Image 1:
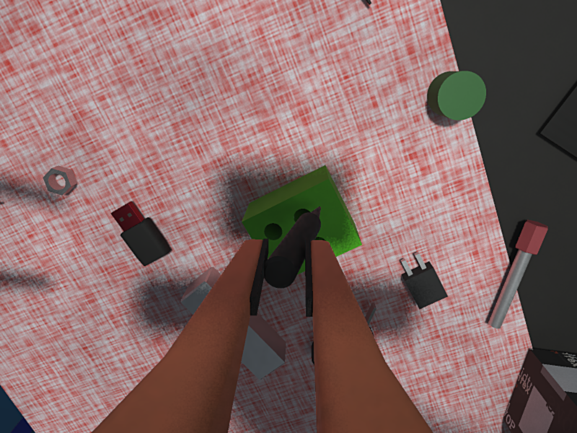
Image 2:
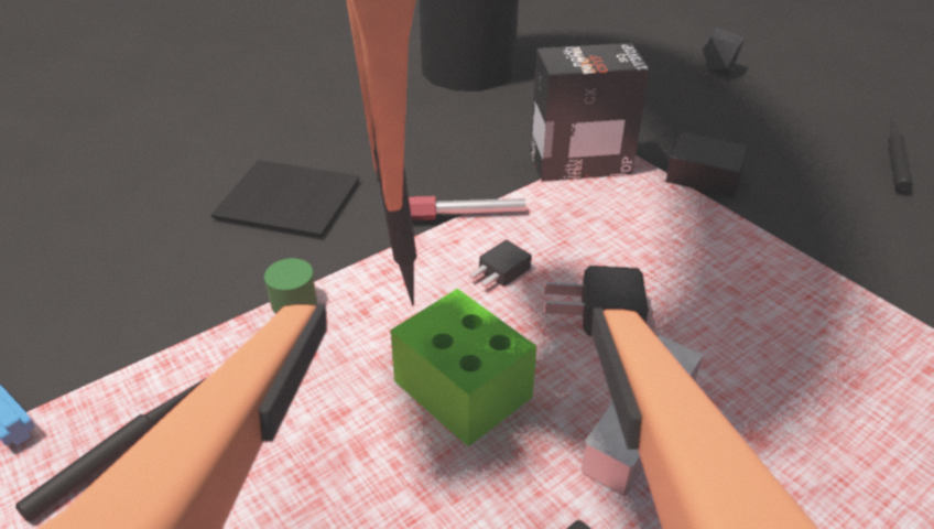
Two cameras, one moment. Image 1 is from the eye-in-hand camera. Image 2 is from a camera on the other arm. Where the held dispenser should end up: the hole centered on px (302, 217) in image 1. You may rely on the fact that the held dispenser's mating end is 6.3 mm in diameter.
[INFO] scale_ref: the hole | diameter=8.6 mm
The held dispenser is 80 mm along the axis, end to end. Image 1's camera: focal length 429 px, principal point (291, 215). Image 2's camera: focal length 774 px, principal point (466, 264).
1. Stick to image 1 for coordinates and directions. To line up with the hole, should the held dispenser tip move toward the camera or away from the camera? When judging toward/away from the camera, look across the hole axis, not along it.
Away

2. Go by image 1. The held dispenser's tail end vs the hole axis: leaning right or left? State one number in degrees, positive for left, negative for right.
9

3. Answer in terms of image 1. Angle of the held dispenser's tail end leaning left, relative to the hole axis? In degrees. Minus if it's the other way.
9

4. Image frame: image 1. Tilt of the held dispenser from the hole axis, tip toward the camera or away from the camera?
Away

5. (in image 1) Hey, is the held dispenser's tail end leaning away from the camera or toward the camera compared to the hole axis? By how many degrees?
Toward, 6 degrees

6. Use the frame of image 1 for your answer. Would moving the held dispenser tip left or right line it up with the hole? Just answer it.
Left

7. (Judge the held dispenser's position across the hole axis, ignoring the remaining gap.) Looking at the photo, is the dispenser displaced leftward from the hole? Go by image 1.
No
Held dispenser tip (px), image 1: (319, 207)
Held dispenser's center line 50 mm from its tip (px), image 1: (299, 240)
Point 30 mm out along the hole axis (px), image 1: (302, 241)
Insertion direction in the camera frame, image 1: [0.03, -0.32, 0.95]
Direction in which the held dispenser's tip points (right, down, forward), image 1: [0.19, -0.22, 0.96]
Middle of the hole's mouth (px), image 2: (442, 341)
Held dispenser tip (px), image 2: (413, 304)
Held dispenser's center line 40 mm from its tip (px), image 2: (401, 235)
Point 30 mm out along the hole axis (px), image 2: (441, 282)
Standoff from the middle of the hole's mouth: 15.2 mm
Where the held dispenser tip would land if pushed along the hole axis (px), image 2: (414, 333)
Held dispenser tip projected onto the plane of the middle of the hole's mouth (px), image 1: (318, 197)
